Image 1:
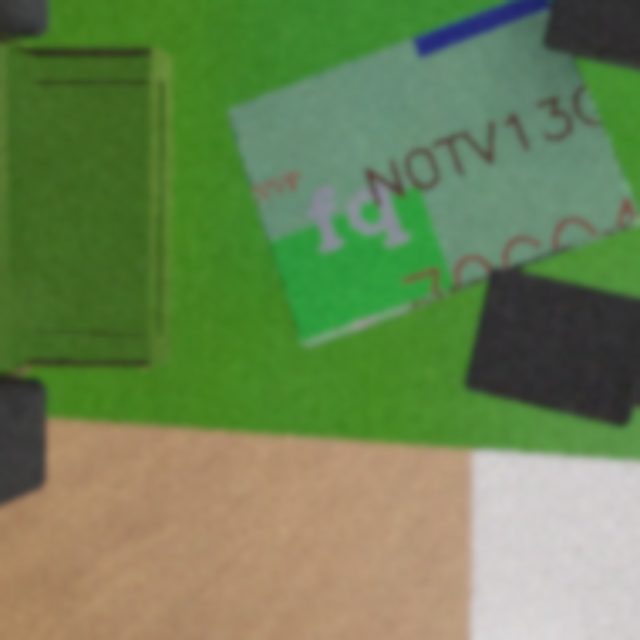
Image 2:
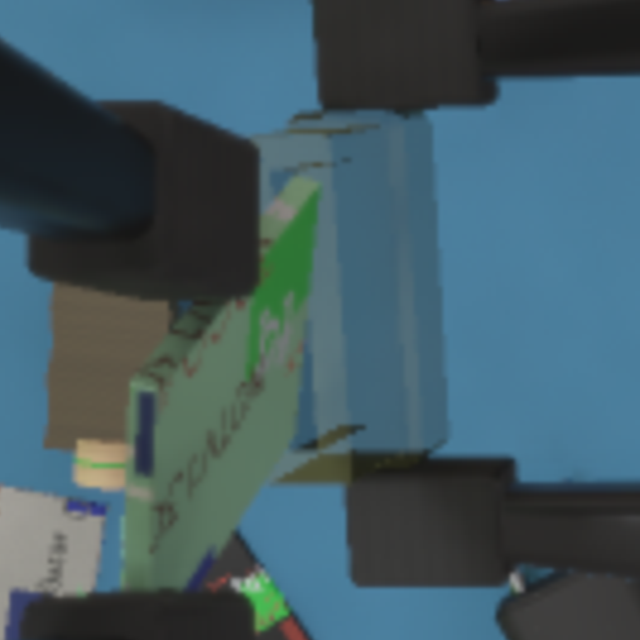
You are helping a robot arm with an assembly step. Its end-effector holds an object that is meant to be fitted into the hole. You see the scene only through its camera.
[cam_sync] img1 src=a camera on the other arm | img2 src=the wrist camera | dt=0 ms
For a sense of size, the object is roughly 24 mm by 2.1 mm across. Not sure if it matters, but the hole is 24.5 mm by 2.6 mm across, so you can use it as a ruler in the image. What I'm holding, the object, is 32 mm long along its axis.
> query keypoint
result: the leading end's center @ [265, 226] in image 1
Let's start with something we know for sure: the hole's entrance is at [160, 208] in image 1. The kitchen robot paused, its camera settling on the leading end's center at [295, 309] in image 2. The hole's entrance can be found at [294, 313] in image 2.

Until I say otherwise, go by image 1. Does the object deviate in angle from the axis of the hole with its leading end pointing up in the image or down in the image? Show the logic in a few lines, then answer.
Leading end at [265, 226]
30 mm back along its center line: [571, 110]
If it were straight, that would be at [592, 228]
The difference has a component of 117.3 px up in the image
At about 11.02 px/mm, that's 117.3 / 11.02 = 10.6 mm
Its tail end leans asin(10.6 / 30) = 21° that way, so its leading end points down in the image
So: Down
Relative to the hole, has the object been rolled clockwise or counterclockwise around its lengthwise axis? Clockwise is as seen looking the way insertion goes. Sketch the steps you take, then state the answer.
Across its leading end, its midline runs from [229, 114] to [303, 345]
Matched to the hole, that would run from [221, 106] to [310, 347]
So it's rolled about 17° clockwise
So: Clockwise
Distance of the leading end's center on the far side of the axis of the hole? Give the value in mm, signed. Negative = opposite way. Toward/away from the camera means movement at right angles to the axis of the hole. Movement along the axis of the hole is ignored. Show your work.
Image 1: leading end at [265, 226], hole at [160, 208]
Image 2: leading end at [295, 309], hole at [294, 313]
Let g be the gap along the axis, d the offset away from image 1's camera, and s the offset downward in image 1
s ≈ 1.7 mm
In image 1 it looks 9.7 mm out along the axis: 0.97 g + 0.24 d = 9.7
In image 2 it looks -0.2 mm out along the axis: 0.39 g + 0.88 d - 0.27 s = -0.2
Solving: g = 11.1 mm, d = -4.6 mm
So: -4.6
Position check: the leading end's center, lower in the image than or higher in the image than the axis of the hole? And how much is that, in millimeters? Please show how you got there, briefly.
Leading end at [265, 226], hole at [160, 208]
Gap along the axis ≈ 11.1 mm
Pushed straight in, it lands at [148, 226]
Its miss has a component of 18.0 px down in the image
Scale that way ≈ 10.47 px/mm
Offset = 18.0 / 10.47 = 1.7 mm
So: Lower, 1.7 mm
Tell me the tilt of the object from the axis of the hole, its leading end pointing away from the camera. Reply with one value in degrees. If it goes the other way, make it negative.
-1
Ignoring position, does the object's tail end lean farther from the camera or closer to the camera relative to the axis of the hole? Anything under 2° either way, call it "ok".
ok
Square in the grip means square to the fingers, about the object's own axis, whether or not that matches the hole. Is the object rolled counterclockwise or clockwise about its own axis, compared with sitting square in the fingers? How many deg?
Clockwise, 17°
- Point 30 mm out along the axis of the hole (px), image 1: [470, 208]
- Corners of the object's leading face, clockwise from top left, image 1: [226, 110], [232, 118], [305, 347], [300, 343]
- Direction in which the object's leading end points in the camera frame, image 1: [-0.93, 0.35, 0.10]
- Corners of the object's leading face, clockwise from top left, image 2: [295, 174], [321, 180], [295, 433], [271, 427]
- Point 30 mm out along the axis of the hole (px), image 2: [136, 368]
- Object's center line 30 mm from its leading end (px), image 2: [148, 517]
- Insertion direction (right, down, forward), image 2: [0.20, -0.20, 0.96]
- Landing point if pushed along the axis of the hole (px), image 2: [344, 292]
